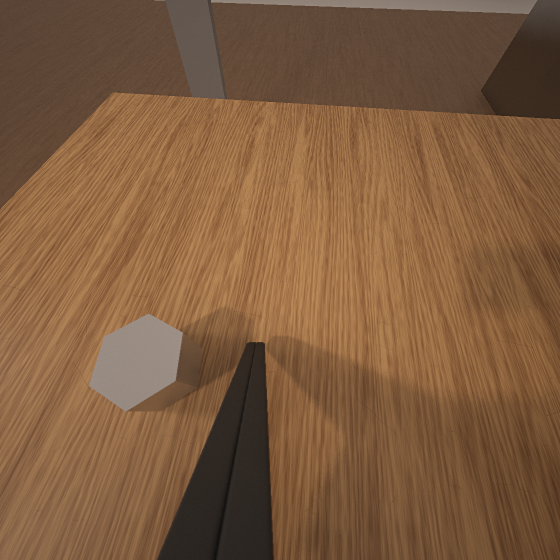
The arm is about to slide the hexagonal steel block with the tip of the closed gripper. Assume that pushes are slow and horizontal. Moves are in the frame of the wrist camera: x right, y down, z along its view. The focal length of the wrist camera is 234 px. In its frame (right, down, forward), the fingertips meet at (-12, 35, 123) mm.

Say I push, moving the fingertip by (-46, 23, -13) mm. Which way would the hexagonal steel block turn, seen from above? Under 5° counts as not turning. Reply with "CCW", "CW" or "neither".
CW

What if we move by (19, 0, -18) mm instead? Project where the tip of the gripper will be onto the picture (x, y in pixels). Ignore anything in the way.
(295, 357)

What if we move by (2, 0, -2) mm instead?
(260, 347)

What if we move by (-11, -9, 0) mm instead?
(234, 329)
